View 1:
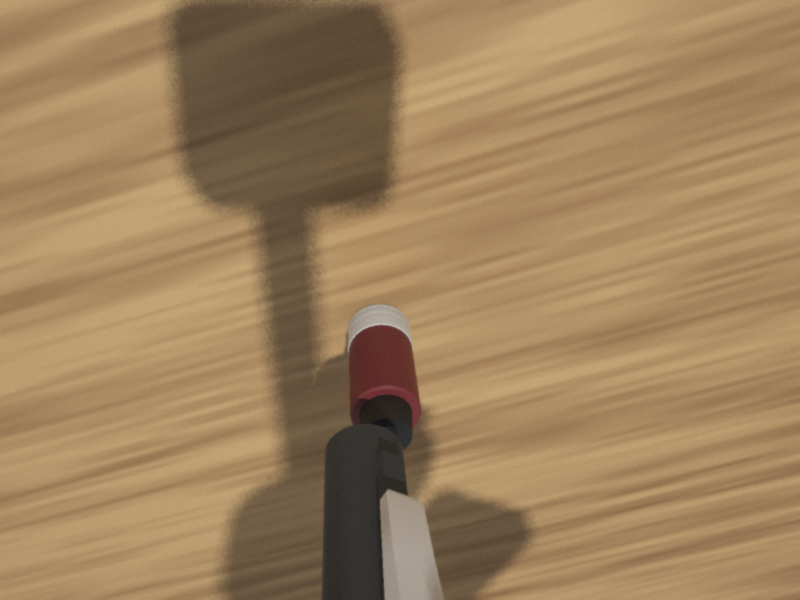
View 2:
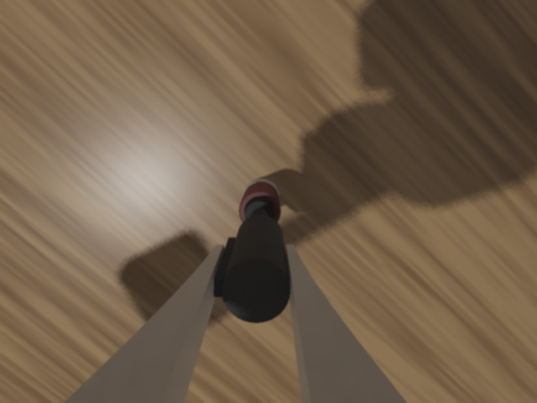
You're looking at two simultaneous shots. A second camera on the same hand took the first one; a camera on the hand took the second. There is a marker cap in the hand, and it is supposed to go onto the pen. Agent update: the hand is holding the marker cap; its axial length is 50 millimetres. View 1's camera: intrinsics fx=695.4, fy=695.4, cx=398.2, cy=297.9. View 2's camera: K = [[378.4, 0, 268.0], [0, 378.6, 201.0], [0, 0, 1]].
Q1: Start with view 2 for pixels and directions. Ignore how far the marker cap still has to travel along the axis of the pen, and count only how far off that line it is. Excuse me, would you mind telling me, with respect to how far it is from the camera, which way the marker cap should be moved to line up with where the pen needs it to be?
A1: Nearer the camera
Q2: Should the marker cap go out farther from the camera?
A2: No
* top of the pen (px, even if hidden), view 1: x=389, y=452
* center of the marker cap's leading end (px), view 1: x=364, y=452
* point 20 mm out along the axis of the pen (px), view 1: x=394, y=519
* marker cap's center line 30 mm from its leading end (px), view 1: x=368, y=562
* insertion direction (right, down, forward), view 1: [-0.07, -0.54, 0.84]
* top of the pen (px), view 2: x=259, y=218
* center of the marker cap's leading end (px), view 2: x=260, y=237
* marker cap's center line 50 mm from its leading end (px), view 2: x=256, y=290
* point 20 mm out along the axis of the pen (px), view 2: x=257, y=232
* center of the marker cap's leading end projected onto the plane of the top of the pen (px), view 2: x=260, y=235
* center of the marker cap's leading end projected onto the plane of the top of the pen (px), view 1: x=363, y=444
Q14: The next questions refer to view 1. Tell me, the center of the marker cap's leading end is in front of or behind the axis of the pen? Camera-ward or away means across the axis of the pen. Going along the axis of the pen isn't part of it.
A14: in front
